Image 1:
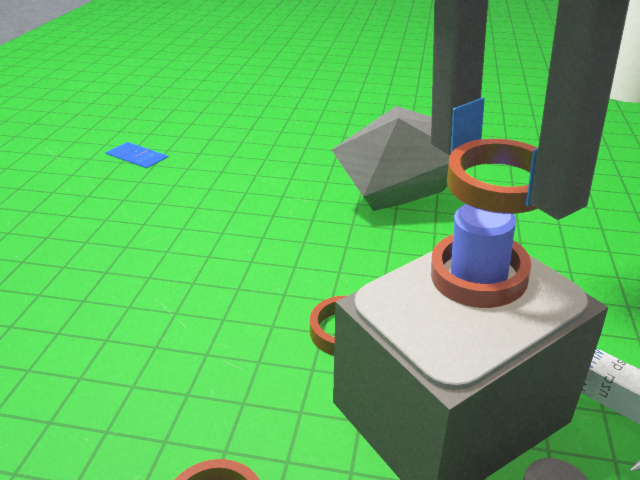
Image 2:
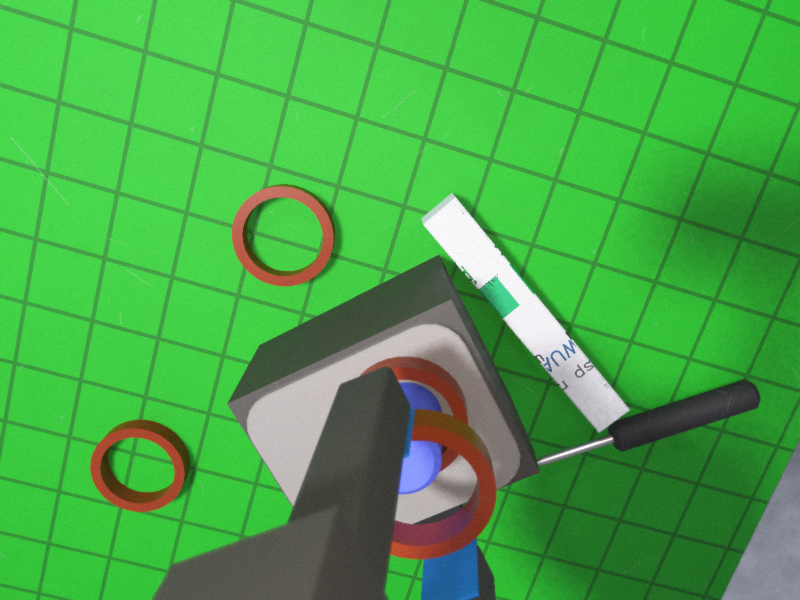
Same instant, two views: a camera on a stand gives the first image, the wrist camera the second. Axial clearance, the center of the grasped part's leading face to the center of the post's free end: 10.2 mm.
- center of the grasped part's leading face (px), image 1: (499, 184)
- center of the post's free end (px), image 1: (485, 213)
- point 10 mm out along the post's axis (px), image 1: (487, 190)
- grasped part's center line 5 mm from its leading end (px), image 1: (501, 172)
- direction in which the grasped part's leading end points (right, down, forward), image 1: [0.03, 0.79, 0.61]
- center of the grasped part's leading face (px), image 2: (418, 475)
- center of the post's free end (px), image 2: (400, 463)
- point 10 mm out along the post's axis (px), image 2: (398, 483)
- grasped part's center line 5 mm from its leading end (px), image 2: (418, 486)
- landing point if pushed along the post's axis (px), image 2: (419, 454)
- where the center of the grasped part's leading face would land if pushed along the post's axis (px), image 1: (496, 207)
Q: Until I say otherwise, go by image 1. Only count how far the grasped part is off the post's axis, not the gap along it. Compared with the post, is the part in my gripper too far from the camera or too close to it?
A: It's too far from the camera.
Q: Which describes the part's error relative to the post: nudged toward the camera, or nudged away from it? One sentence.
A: It's nudged away from the camera.
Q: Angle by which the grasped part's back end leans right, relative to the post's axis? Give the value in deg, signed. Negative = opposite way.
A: 2
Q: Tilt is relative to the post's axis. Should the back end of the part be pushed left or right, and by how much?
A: Left, 2°
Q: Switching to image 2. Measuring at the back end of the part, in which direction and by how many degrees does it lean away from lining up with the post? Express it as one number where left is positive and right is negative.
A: -2°
